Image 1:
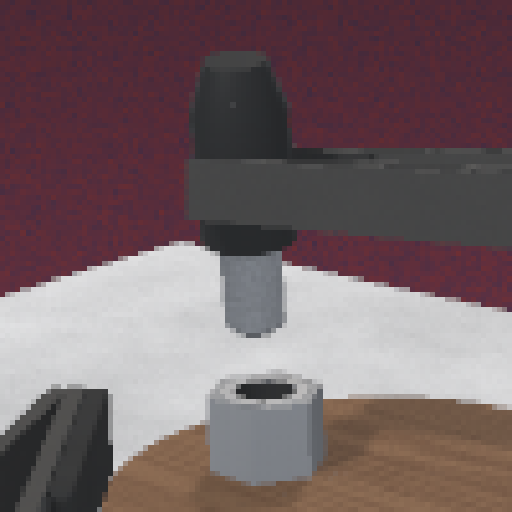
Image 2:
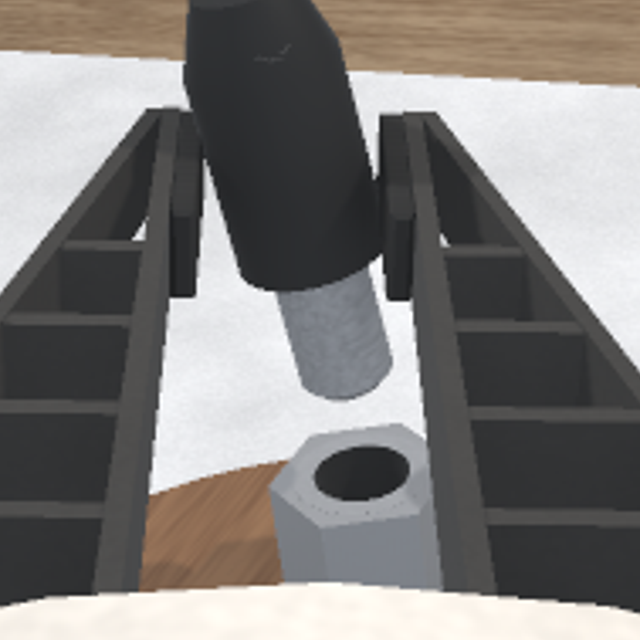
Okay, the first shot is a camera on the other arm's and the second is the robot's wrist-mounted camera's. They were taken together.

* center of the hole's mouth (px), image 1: x=265, y=390
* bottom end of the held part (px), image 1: x=256, y=328
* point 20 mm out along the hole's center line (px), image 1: x=260, y=258
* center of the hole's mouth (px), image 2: x=361, y=473
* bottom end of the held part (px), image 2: x=350, y=382
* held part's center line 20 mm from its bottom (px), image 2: x=297, y=192
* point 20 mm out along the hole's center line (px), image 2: x=335, y=287
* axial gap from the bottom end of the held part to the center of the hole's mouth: 9.4 mm
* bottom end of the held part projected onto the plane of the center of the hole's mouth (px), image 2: x=361, y=467
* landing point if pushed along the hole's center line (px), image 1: x=258, y=390

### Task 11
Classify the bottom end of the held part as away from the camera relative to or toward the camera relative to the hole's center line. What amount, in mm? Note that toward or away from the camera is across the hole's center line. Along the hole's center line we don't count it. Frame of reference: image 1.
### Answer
away, 0.3 mm

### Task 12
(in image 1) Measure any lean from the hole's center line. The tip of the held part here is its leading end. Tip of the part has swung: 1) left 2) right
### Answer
2

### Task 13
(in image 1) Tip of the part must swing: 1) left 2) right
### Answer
1

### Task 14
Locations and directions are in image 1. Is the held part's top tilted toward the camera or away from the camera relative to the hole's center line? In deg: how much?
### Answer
toward, 6.2°
